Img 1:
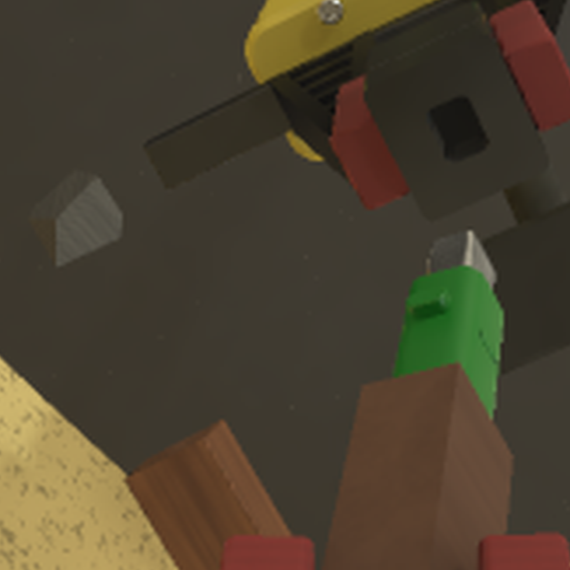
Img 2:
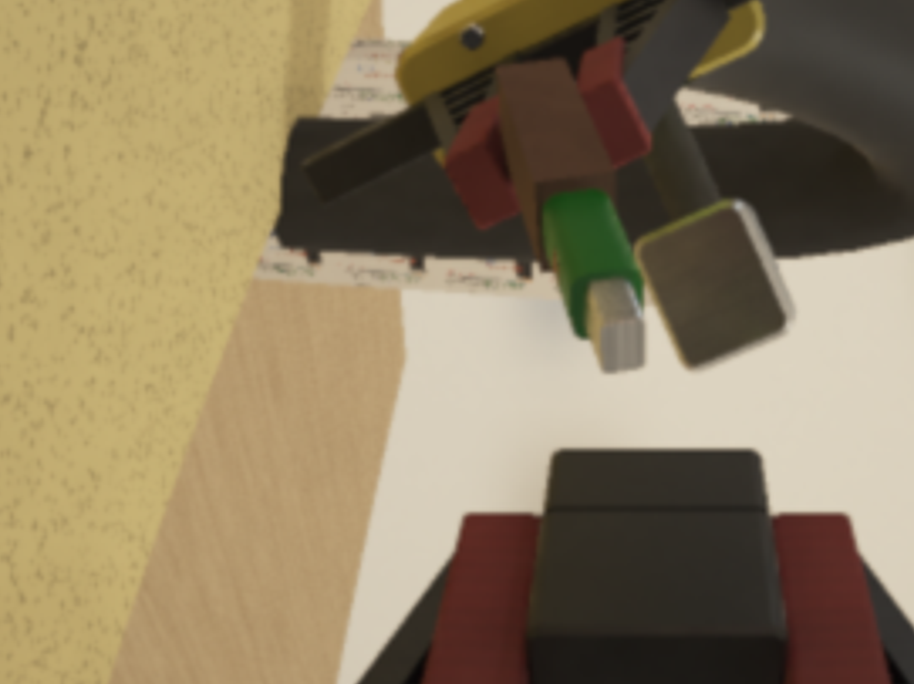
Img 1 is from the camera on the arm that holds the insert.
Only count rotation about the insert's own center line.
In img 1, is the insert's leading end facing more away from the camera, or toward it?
away
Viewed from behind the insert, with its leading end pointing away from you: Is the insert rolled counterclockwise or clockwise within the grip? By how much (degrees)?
counterclockwise, 25°
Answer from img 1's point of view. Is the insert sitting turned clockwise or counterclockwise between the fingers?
counterclockwise
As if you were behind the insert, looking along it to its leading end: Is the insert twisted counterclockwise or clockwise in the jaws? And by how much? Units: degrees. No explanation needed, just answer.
counterclockwise, 25°
